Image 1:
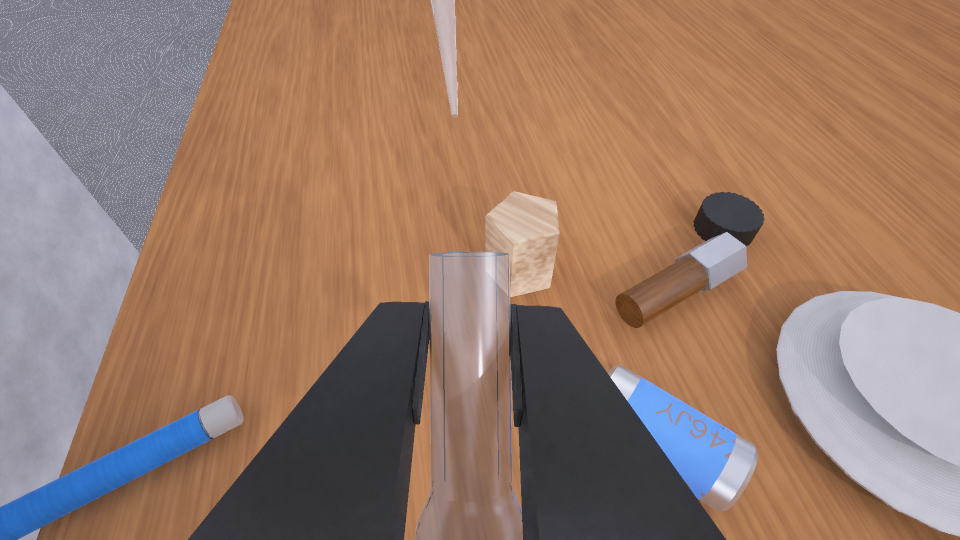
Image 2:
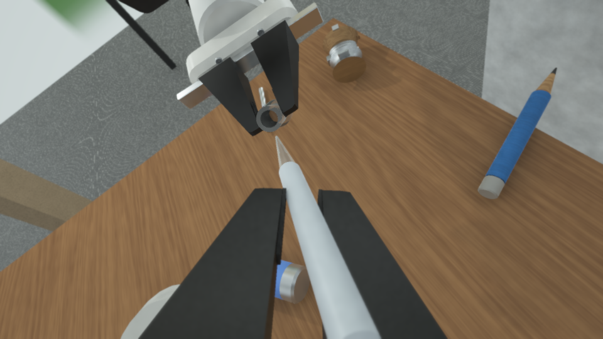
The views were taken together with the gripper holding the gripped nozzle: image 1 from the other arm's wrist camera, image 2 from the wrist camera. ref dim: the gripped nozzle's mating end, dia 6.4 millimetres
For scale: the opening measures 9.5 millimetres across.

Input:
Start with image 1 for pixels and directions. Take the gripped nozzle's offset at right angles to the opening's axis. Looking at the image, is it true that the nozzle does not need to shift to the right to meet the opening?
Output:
No
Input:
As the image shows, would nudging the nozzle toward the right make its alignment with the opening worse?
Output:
No
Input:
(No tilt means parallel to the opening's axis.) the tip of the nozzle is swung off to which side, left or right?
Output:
right
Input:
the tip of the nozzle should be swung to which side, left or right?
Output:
left
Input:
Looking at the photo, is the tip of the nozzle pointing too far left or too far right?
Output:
It's pointing too far right.
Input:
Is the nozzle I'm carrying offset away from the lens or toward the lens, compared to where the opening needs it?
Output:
It's offset away from the lens.
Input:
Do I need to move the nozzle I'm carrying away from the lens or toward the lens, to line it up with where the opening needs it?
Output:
I need to move it toward the lens.
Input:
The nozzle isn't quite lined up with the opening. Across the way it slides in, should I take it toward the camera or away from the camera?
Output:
toward
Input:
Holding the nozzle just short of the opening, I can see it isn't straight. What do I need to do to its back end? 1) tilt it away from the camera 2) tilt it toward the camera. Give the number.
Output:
2
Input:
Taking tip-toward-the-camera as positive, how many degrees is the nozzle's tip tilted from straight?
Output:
14 degrees
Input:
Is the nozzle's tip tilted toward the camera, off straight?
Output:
Yes.
